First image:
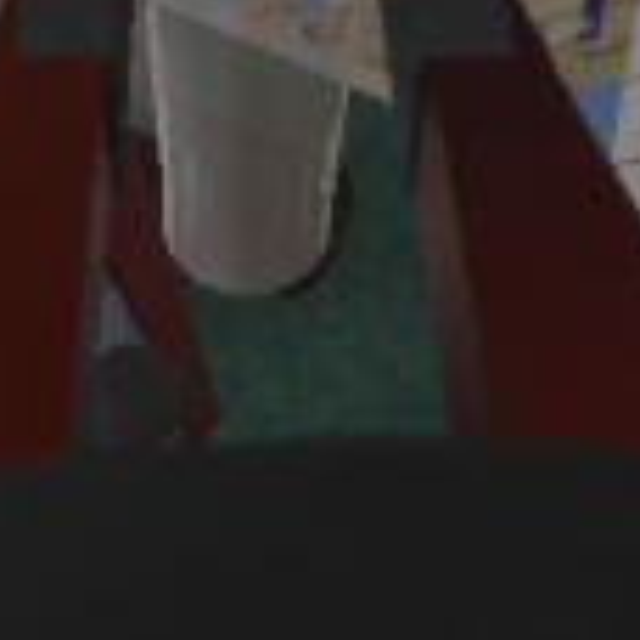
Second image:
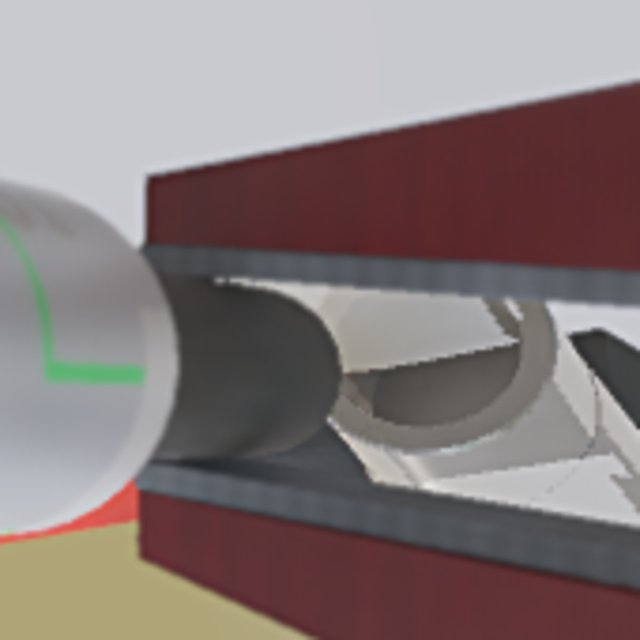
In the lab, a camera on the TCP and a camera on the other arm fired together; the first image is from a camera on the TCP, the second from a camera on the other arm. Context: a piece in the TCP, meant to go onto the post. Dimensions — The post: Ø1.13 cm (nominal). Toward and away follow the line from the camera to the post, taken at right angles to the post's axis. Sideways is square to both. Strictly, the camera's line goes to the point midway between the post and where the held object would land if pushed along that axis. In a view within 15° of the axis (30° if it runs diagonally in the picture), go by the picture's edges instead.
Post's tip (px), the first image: (145, 383)
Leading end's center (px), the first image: (246, 226)
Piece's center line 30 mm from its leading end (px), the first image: (252, 31)
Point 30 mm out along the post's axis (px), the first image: (249, 231)
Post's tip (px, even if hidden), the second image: (250, 370)
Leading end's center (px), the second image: (423, 349)
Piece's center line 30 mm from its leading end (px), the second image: (524, 486)
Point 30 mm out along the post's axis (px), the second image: (379, 377)
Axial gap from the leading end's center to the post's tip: 25.3 mm
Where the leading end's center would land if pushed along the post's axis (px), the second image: (317, 339)
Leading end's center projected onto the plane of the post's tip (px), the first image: (159, 353)
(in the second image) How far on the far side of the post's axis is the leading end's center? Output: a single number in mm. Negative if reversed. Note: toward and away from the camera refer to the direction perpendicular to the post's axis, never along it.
-3.9
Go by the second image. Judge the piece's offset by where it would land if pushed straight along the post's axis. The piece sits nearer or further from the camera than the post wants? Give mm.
Nearer, 3.9 mm.
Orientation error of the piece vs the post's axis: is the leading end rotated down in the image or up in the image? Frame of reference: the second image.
Up
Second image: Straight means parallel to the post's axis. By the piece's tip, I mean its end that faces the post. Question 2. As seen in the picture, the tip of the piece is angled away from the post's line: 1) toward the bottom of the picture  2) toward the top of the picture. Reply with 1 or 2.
2
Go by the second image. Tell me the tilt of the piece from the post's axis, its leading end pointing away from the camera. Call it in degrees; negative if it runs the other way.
2
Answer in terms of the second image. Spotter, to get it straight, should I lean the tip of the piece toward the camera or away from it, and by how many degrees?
Toward the camera, 2°
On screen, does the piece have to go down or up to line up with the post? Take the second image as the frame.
Down
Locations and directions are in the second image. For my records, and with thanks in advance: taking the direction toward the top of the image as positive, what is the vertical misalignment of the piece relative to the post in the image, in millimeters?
+2.4 mm
